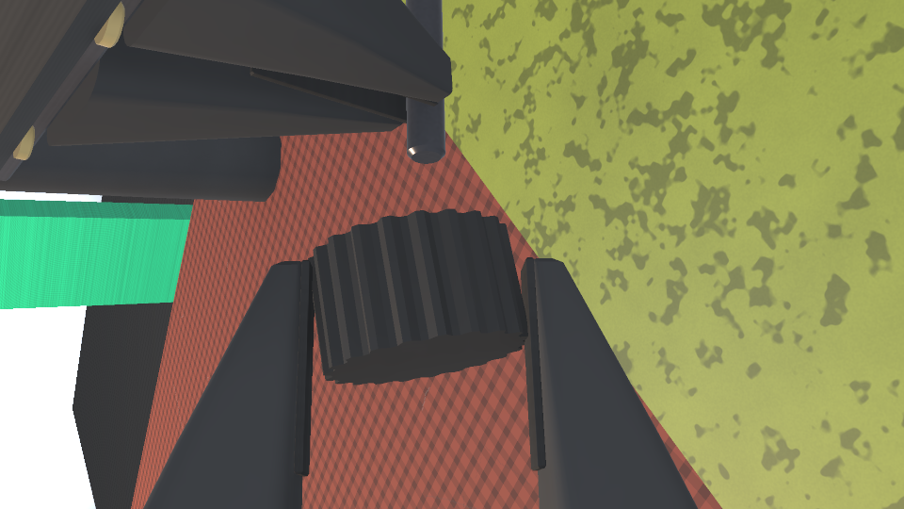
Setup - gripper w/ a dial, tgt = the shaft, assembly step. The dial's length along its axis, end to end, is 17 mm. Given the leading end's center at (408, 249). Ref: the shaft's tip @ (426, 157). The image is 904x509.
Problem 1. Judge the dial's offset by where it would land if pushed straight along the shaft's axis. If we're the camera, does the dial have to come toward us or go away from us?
away from us
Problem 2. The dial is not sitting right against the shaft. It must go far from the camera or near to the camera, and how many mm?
Far from the camera, by 5 mm.
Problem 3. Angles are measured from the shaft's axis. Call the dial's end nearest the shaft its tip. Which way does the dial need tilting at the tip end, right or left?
Right
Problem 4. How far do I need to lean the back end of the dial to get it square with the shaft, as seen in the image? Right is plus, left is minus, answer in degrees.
-9°
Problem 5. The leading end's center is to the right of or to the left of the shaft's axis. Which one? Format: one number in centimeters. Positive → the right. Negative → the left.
-0.3
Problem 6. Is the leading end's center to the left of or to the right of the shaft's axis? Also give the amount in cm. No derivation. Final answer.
0.3 cm left
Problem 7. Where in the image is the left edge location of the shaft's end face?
(411, 157)
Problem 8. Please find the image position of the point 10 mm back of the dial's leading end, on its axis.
(420, 311)
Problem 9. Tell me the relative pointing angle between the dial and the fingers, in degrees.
9
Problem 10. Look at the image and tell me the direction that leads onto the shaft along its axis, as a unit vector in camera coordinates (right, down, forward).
[-0.03, -0.95, 0.31]
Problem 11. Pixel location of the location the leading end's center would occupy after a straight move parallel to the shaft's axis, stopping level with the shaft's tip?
(408, 145)
